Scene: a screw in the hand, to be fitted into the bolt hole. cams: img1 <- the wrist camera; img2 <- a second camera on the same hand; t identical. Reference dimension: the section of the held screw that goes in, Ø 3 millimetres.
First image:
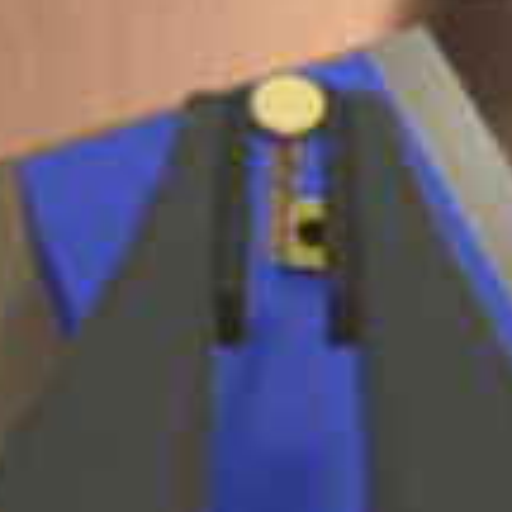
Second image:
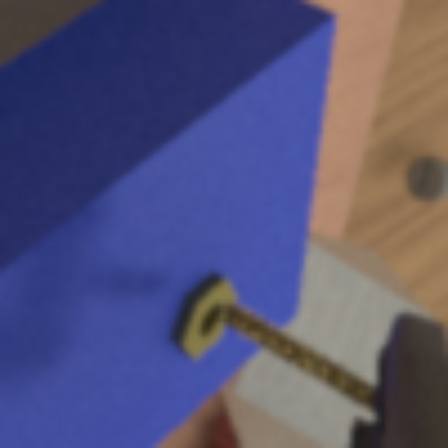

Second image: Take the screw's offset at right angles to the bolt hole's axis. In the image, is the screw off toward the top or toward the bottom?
Top
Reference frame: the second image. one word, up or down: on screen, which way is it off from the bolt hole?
up
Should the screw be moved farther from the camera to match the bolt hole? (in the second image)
Yes
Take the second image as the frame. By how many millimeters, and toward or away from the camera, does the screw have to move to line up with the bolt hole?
6 mm away from the camera.
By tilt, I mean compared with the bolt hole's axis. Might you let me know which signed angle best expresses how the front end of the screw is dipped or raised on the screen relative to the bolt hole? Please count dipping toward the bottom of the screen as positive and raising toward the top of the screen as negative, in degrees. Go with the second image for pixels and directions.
-2°
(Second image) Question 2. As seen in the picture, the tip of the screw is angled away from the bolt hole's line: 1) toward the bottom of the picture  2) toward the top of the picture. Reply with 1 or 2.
2
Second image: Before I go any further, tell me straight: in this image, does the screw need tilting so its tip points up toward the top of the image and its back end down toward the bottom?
No
